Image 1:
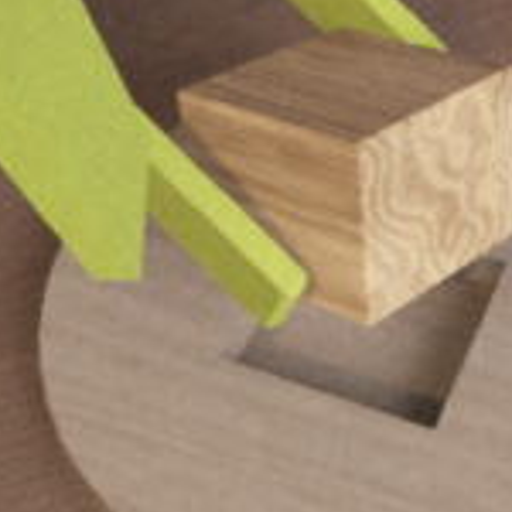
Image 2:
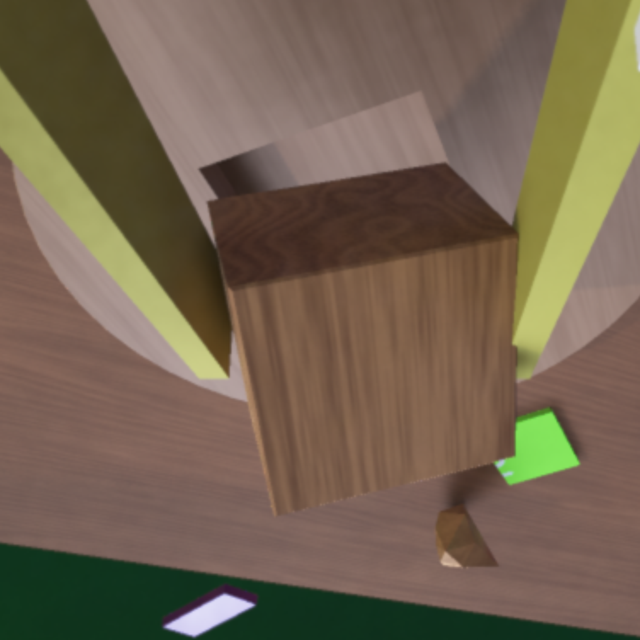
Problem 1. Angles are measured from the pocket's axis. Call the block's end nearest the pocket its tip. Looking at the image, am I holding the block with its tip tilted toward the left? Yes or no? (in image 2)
Yes
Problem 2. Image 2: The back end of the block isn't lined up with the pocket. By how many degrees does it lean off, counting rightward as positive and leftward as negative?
+12.3°
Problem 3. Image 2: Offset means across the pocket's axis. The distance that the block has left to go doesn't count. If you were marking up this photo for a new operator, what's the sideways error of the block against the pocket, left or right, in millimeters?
Left, 2 mm
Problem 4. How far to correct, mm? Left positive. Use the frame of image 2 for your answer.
-2 mm
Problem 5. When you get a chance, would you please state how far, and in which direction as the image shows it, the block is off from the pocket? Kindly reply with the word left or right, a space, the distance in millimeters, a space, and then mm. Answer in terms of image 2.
left 2 mm
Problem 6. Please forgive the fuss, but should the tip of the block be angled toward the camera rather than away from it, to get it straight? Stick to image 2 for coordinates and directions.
Yes
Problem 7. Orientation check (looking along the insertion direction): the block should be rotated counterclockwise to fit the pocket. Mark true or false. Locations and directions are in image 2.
True
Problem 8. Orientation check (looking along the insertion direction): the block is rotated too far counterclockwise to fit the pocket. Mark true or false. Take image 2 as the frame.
False
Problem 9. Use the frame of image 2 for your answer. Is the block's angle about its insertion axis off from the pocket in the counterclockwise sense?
No.
